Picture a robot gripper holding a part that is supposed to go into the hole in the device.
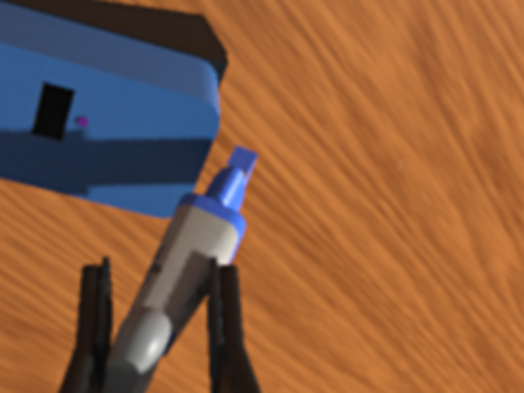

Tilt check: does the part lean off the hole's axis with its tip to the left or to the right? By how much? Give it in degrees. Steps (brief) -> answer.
Tip at (240, 168)
50 mm back along its center line: (142, 344)
If it were straight, that would be at (259, 357)
The difference has a component of 116.2 px to the left
At about 6.57 px/mm, that's 116.2 / 6.57 = 17.7 mm
Its back end leans asin(17.7 / 50) = 21° that way, so its tip points to the right
Answer: Right, 21°

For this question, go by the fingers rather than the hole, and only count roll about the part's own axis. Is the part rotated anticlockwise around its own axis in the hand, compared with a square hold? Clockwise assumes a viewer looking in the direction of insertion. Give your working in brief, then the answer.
Across its tip, its midline runs from (230, 163) to (250, 172)
Square in the fingers, that would run from (230, 165) to (250, 170)
So it's rolled about 14° clockwise
Answer: No

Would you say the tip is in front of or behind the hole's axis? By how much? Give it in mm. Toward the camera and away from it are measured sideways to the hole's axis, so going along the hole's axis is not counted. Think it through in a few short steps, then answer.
Tip at (240, 168), hole at (52, 112)
Gap along the axis ≈ 2.5 mm
Pushed straight in, it lands at (239, 160)
Its miss has a component of 40.3 px away from the viewer
Scale that way ≈ 4.51 px/mm
Offset = 40.3 / 4.51 = 8.9 mm
Answer: Behind, 8.9 mm

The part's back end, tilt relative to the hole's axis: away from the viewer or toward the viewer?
Away

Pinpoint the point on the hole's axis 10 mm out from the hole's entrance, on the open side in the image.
(46, 141)

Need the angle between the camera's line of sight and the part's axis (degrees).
38°

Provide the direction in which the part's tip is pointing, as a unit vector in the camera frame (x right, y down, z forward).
[0.37, -0.64, 0.67]
